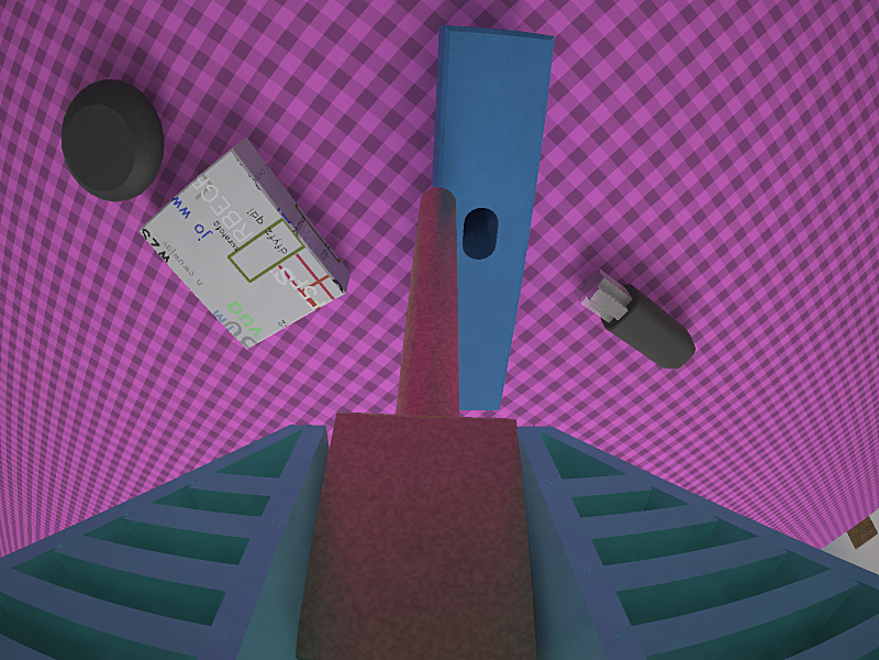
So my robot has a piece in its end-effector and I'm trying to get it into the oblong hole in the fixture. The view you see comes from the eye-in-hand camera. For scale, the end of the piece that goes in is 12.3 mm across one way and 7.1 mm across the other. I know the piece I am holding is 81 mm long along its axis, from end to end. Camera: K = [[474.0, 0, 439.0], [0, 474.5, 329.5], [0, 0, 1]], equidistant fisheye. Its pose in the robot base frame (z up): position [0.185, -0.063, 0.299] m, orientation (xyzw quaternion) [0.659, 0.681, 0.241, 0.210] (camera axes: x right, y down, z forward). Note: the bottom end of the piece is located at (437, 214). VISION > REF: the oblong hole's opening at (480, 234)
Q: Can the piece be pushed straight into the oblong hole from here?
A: No. Swing the piece's back end 4° to the right and 4° toward the viewer, pivoting on its tip. Shift the piece 8 mm to the right and 9 mm away from the viewer. Then guide it straight in.
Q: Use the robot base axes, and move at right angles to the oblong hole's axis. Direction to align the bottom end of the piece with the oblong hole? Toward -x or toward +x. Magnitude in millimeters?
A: +x, 7 mm
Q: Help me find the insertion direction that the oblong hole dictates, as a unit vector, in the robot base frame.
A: [0.00, 0.00, -1.00]
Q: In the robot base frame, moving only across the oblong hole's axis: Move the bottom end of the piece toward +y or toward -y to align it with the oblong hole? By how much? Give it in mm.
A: +y, 10 mm
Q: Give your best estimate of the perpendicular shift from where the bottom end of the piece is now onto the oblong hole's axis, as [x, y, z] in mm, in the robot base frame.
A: [7.2, 9.8, 0.0]
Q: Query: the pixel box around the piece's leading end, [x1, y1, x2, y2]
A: [419, 187, 456, 240]
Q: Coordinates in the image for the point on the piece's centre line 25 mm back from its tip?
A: (434, 289)
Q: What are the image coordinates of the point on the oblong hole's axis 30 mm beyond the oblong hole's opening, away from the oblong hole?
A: (498, 312)
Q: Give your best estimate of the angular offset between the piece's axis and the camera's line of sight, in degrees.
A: 28°
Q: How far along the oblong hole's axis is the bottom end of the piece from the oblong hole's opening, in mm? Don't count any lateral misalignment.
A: 7 mm
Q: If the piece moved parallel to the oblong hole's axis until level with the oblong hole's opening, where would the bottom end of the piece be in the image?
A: (436, 202)
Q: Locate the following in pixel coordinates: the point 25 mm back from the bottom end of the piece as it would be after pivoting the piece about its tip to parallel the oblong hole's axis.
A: (442, 279)
